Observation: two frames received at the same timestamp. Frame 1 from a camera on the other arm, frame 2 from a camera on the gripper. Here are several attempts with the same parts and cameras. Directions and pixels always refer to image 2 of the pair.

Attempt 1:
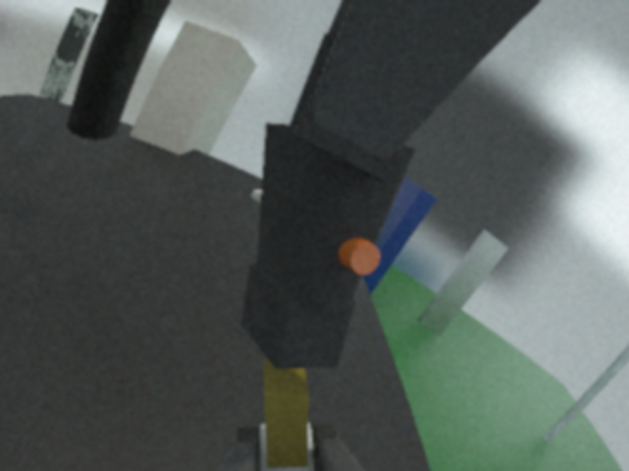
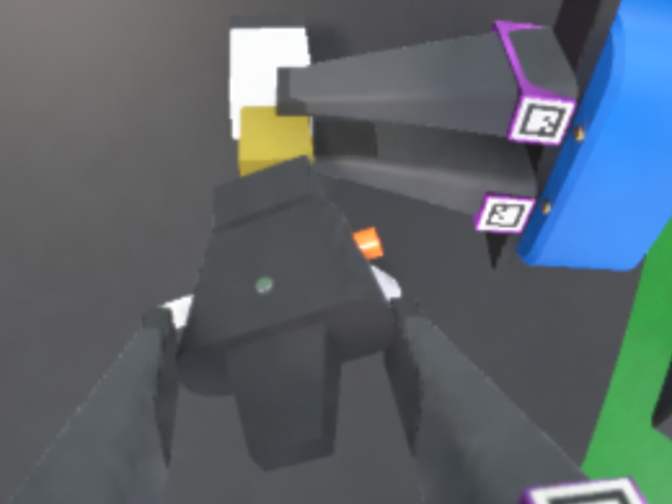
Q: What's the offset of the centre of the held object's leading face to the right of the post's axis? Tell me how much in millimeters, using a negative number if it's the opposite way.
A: -1.9

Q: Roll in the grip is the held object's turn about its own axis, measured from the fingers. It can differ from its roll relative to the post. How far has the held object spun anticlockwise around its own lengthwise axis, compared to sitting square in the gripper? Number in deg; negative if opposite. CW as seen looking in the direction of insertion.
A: 21.1

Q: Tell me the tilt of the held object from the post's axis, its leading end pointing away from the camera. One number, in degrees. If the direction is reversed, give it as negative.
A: 11.2

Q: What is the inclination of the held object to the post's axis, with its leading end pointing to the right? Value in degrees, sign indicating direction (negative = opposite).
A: -0.8
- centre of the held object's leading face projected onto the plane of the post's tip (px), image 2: (269, 171)
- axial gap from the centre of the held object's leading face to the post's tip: 9.0 mm

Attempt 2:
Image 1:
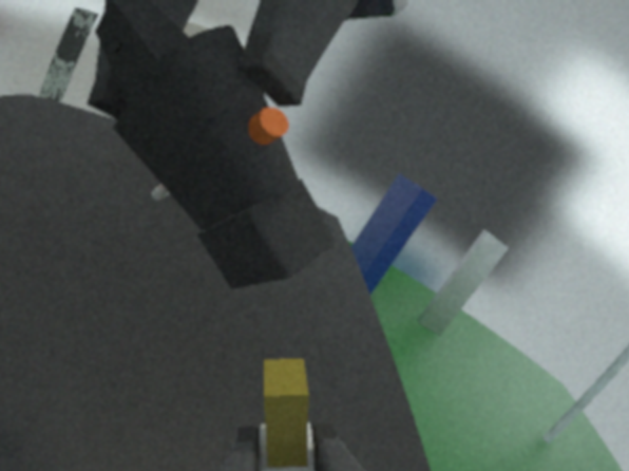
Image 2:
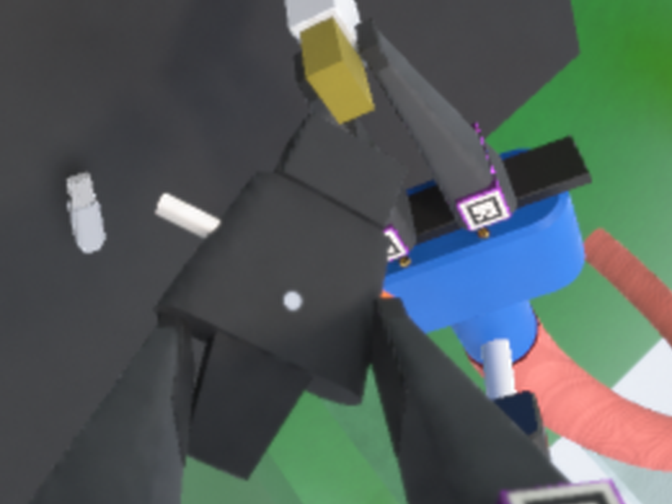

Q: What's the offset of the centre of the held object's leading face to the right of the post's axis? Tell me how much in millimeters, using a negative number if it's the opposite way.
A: -1.7

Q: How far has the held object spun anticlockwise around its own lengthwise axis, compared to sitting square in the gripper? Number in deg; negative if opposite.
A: -17.7

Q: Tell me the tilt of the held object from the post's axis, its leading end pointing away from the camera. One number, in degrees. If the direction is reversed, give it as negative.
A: -7.0

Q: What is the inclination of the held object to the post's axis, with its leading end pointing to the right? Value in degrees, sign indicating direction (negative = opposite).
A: 27.1
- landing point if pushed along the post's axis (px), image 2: (333, 83)
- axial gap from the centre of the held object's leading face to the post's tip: 30.2 mm

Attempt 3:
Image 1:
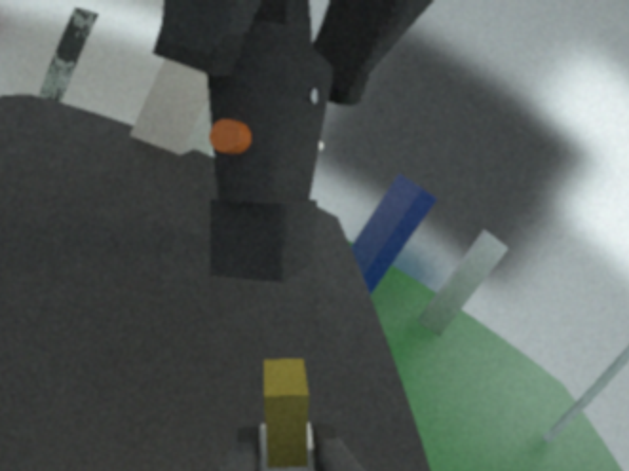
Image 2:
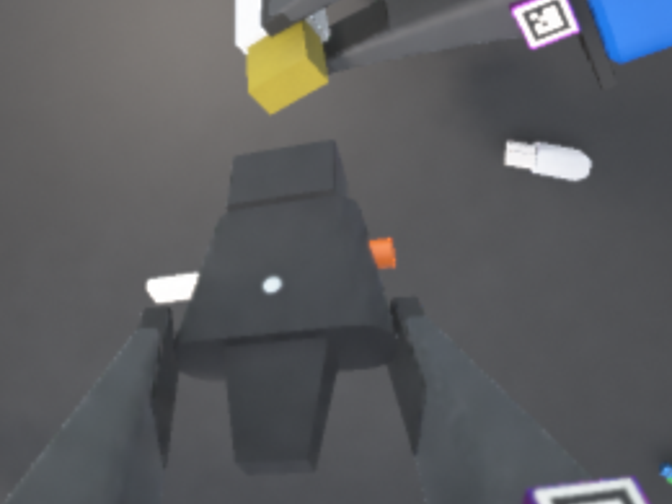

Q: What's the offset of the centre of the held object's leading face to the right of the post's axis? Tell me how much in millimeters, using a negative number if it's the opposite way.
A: -1.1

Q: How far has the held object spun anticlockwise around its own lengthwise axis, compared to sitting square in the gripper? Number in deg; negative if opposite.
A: 15.3

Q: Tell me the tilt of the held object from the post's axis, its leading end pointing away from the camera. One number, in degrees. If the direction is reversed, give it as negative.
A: 1.8

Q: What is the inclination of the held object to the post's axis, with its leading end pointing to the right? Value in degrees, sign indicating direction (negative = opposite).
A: 5.4
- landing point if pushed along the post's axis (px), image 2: (285, 102)
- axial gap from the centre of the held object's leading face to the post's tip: 30.0 mm

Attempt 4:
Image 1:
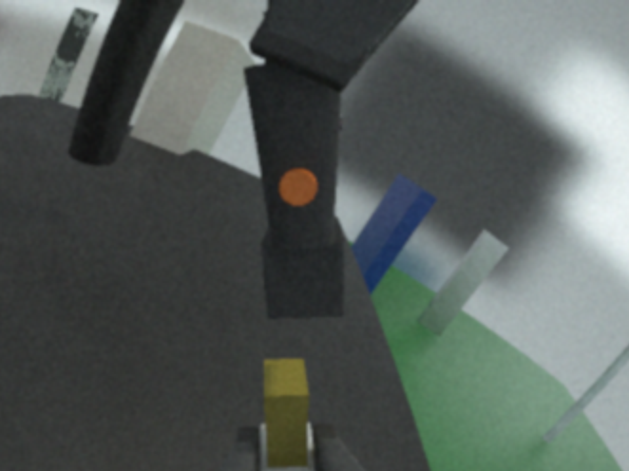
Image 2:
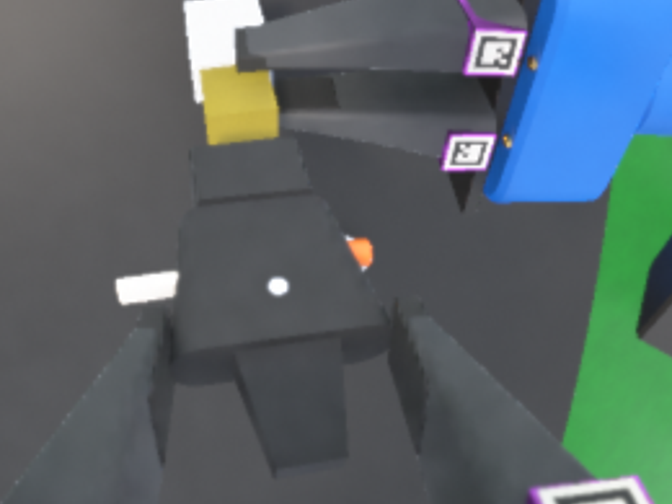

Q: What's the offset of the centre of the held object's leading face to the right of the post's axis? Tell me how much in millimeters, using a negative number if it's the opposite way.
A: -2.0

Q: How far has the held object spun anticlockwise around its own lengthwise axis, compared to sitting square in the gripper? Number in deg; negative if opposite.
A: -4.7

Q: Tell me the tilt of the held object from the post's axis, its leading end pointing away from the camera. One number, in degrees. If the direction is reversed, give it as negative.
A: -2.6

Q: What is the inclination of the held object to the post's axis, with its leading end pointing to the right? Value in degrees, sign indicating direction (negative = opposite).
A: -1.9
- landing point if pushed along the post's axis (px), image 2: (232, 113)
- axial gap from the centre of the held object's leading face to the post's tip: 22.2 mm
